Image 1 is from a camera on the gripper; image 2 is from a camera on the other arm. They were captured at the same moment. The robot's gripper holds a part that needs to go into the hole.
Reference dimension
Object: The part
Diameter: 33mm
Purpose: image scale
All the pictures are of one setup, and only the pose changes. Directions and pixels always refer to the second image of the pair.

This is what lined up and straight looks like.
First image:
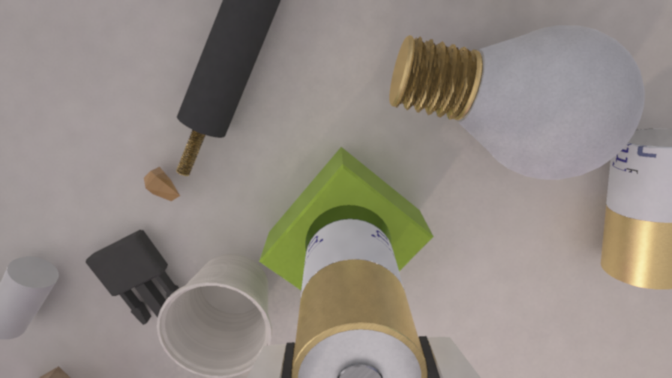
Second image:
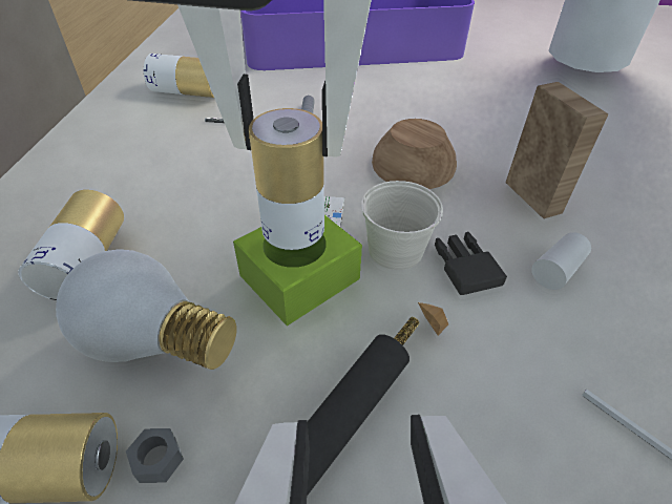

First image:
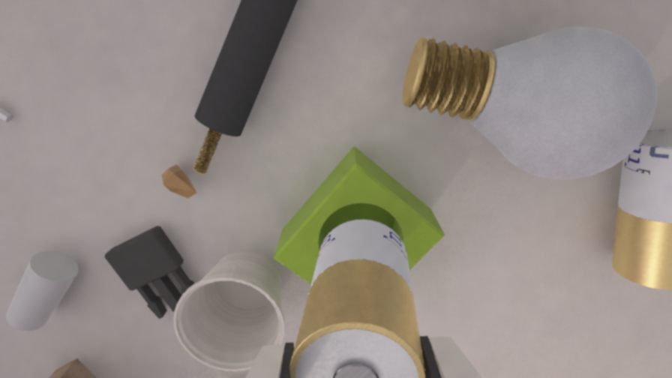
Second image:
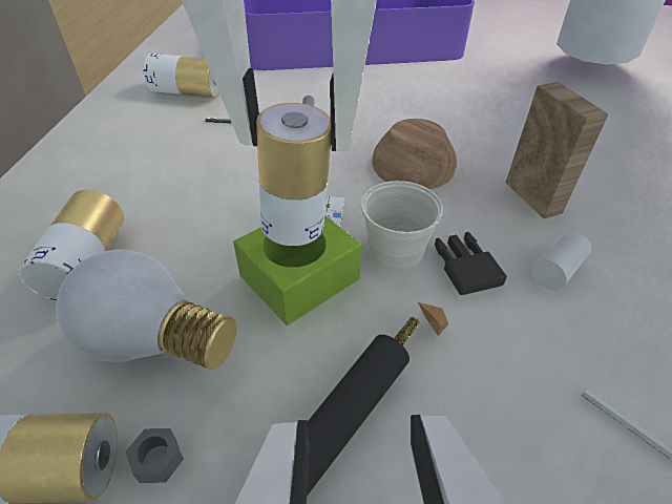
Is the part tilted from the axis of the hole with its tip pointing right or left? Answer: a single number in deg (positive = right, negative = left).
-4
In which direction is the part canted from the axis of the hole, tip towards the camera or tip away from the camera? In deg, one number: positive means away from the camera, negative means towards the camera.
1
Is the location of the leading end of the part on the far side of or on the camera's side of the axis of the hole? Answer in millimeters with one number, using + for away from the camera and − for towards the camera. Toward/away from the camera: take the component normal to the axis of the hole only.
-0.3
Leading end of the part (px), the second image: [292, 224]
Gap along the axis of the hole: 15.2 mm

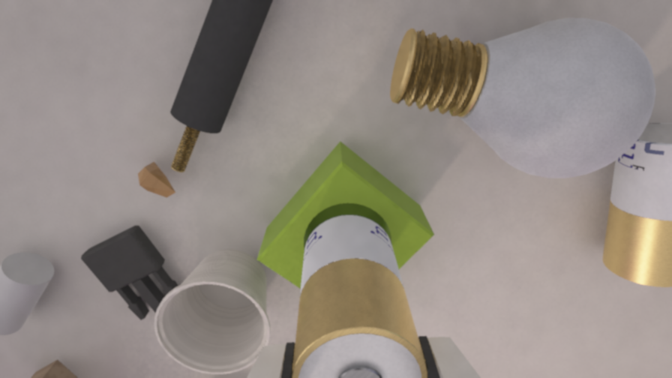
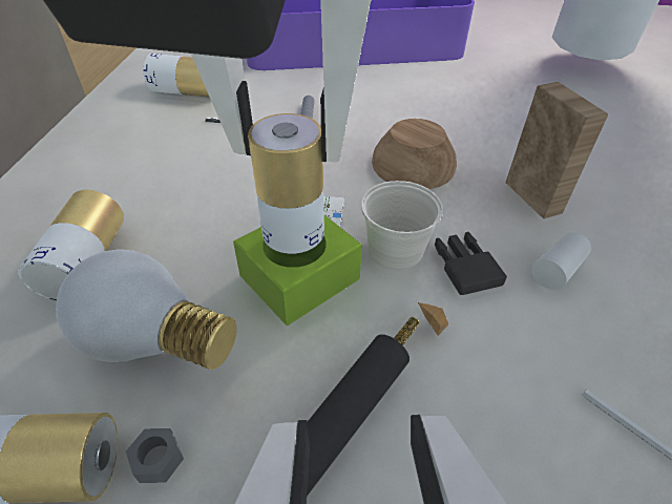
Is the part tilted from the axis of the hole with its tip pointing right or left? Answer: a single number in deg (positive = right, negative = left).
0
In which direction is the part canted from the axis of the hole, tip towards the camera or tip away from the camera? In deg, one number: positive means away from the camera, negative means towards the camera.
0
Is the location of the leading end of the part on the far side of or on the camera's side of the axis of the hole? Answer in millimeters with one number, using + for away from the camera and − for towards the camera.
-0.5
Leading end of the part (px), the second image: [293, 232]
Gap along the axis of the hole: 9.5 mm
